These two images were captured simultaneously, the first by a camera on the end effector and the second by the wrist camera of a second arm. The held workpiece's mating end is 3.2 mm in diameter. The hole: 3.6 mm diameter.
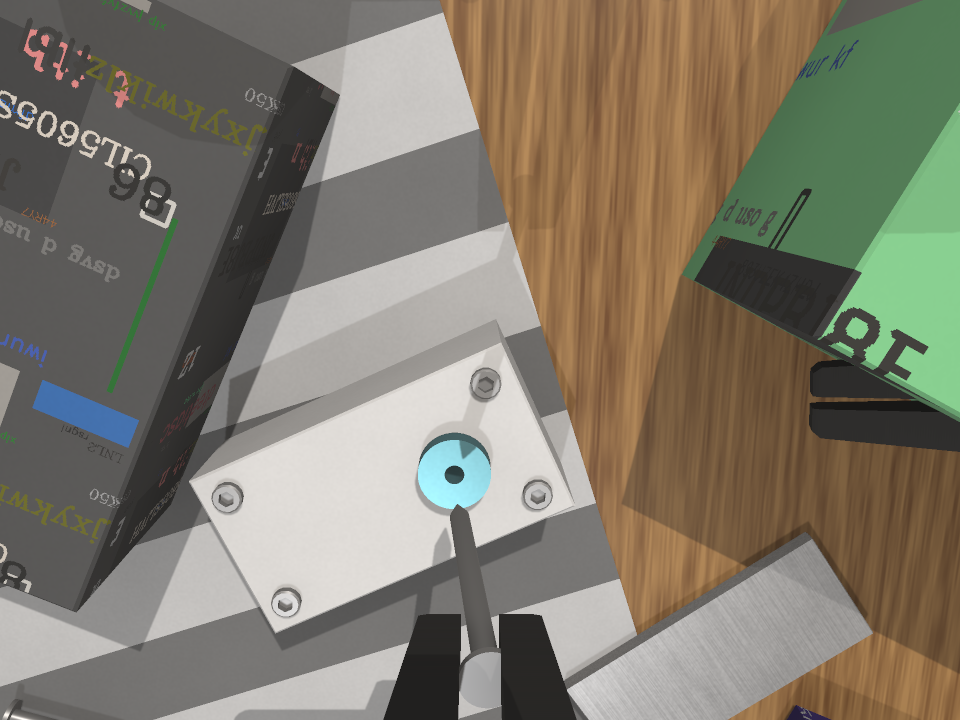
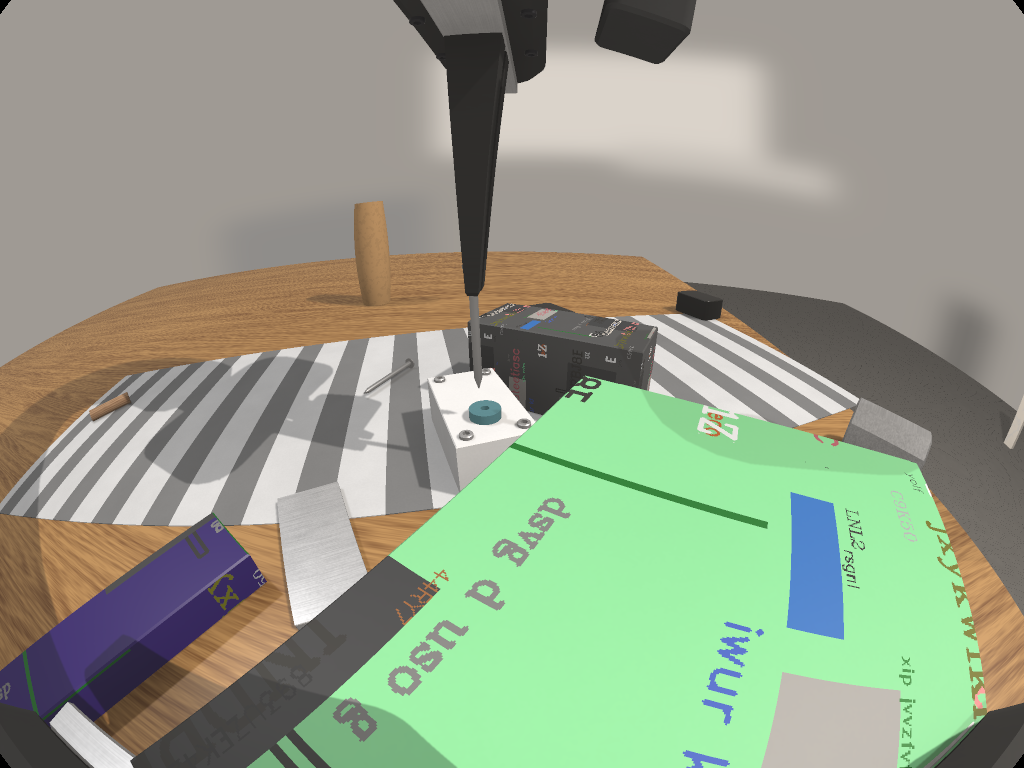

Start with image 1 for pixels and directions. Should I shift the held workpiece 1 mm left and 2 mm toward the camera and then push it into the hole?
Not yet. Tilt the held workpiece's rear end 5 deg left, pivoting on its leading end. Then make that move, and slide it straight in.
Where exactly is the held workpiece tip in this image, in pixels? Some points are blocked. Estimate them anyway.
[457, 505]
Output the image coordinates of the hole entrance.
[454, 474]
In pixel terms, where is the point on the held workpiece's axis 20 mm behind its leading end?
[467, 559]
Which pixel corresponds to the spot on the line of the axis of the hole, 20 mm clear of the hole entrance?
[453, 521]
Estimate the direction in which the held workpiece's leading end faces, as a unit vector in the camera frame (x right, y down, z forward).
[-0.10, -0.22, 0.97]
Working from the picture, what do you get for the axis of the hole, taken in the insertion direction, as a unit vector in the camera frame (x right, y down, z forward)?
[-0.02, -0.23, 0.97]
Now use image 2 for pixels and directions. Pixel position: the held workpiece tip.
[478, 388]
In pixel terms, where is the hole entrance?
[484, 407]
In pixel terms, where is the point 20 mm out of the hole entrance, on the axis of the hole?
[483, 362]
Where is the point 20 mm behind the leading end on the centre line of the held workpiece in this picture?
[476, 341]
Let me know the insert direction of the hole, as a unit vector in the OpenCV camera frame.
[0.01, 0.90, 0.44]
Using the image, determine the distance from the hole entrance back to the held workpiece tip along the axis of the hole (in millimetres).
9
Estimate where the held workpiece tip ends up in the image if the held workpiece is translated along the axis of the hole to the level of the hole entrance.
[479, 408]
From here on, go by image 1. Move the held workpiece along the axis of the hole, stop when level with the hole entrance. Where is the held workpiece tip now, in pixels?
[457, 485]
